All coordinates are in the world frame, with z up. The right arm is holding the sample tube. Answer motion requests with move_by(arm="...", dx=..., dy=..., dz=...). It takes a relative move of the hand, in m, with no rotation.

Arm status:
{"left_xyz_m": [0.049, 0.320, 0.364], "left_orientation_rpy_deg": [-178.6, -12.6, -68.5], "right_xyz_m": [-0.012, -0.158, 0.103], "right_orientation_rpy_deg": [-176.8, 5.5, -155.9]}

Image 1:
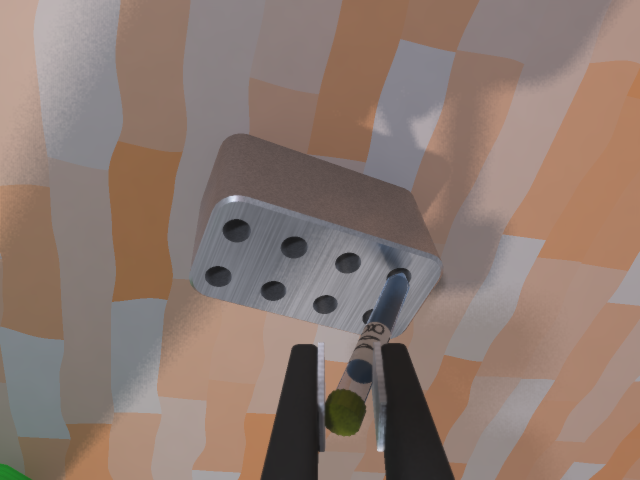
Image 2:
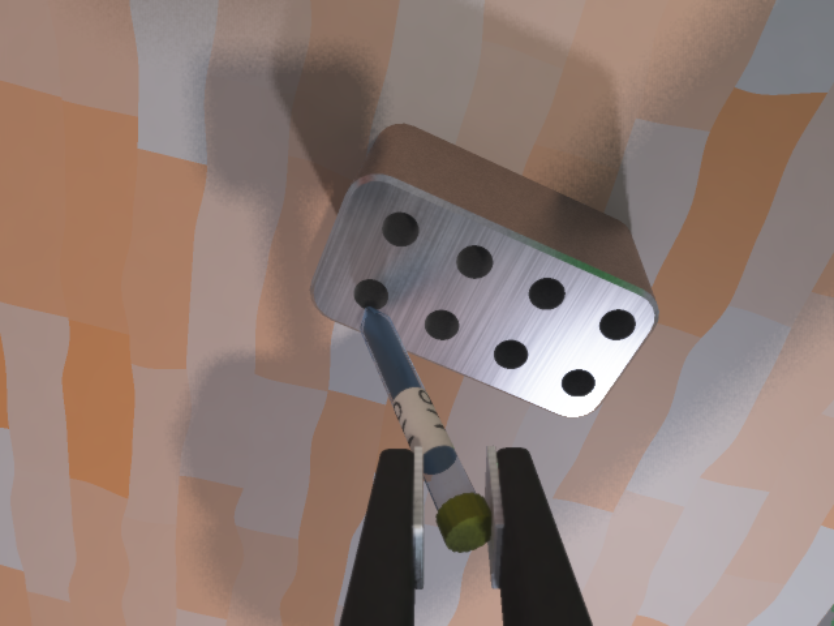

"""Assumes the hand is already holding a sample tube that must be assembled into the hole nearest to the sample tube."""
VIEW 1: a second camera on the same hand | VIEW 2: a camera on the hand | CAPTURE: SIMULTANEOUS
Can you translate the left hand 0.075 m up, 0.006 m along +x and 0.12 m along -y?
move_by(arm="left", dx=0.006, dy=-0.120, dz=0.075)

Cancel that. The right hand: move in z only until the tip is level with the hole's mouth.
move_by(arm="right", dx=0.000, dy=0.000, dz=-0.002)
